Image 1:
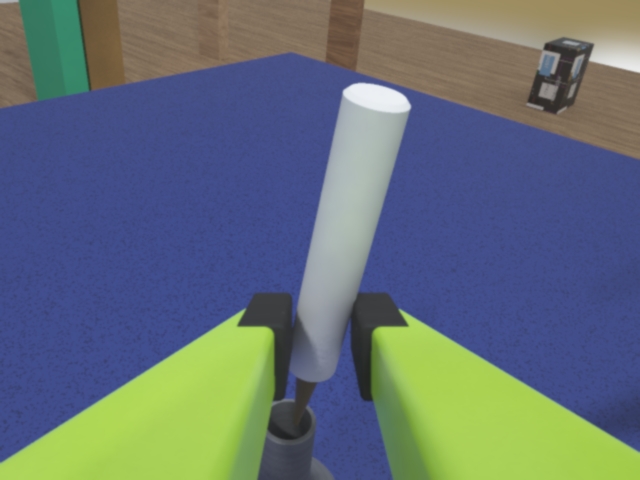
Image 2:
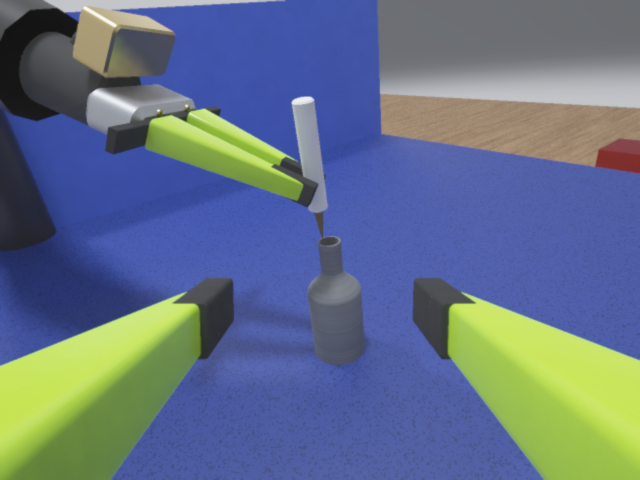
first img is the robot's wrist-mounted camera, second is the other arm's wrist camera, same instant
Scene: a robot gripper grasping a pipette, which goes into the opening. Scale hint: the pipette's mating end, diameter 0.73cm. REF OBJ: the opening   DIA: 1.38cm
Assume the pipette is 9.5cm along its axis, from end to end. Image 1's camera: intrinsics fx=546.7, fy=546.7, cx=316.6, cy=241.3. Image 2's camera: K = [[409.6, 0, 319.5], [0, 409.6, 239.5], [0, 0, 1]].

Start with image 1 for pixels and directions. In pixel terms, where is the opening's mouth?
(288, 420)
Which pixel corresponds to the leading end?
(295, 423)
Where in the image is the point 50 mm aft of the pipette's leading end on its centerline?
(331, 282)
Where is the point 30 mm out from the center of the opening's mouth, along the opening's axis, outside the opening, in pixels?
(294, 343)
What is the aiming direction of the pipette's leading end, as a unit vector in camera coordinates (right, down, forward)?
[-0.18, 0.83, 0.53]
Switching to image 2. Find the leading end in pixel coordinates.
(322, 237)
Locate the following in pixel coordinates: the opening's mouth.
(329, 241)
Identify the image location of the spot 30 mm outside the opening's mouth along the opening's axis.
(325, 201)
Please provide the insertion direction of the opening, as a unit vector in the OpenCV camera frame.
[0.10, 0.89, 0.45]
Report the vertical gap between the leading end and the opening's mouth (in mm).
4 mm
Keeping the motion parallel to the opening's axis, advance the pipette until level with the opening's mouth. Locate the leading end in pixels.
(322, 242)
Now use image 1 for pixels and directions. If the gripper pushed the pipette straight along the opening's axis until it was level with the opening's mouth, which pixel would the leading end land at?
(295, 432)
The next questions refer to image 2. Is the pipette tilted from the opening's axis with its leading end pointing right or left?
Right
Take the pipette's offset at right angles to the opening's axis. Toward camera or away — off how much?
1 mm toward the camera.
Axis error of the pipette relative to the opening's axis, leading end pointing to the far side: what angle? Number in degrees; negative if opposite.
5
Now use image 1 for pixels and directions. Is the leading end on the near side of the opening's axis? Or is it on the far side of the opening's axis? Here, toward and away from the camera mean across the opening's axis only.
Near side
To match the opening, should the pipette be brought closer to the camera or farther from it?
Farther
